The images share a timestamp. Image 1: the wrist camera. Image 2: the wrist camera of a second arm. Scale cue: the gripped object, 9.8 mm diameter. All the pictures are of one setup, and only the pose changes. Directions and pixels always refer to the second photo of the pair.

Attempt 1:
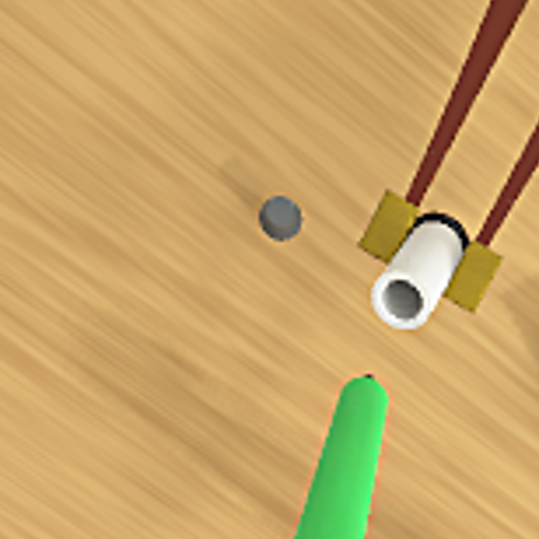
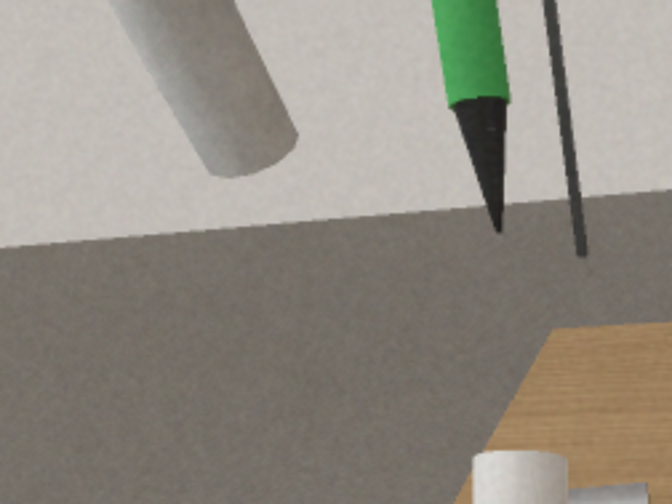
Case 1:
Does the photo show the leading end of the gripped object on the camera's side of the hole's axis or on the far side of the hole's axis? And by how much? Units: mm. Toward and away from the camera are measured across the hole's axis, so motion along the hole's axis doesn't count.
Camera's side, 1.9 mm
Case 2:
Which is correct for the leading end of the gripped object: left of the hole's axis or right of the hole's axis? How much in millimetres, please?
Left, 3.9 mm
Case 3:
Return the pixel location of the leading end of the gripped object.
(499, 233)

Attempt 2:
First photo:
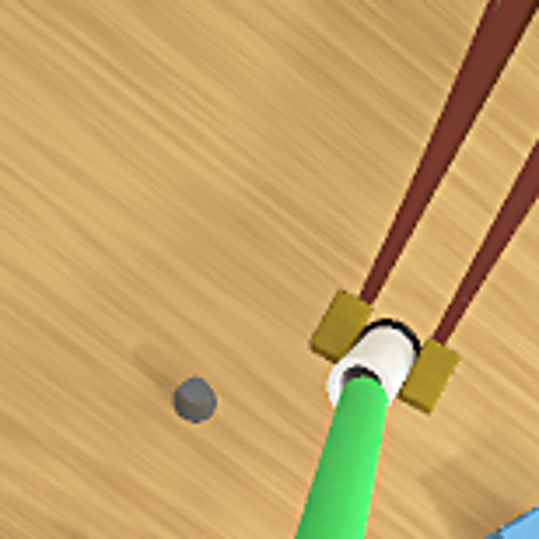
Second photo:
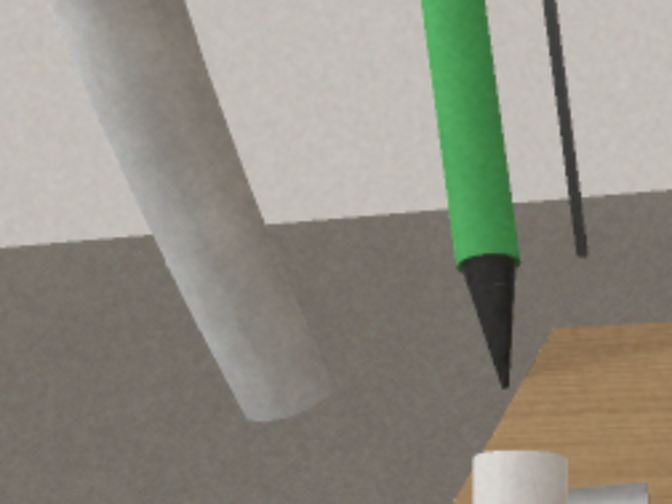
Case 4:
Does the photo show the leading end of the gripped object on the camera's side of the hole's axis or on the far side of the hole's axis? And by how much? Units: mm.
Camera's side, 7.1 mm
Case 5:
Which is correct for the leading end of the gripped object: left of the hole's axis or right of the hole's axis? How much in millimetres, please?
Left, 2.6 mm
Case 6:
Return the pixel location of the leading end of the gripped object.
(505, 387)
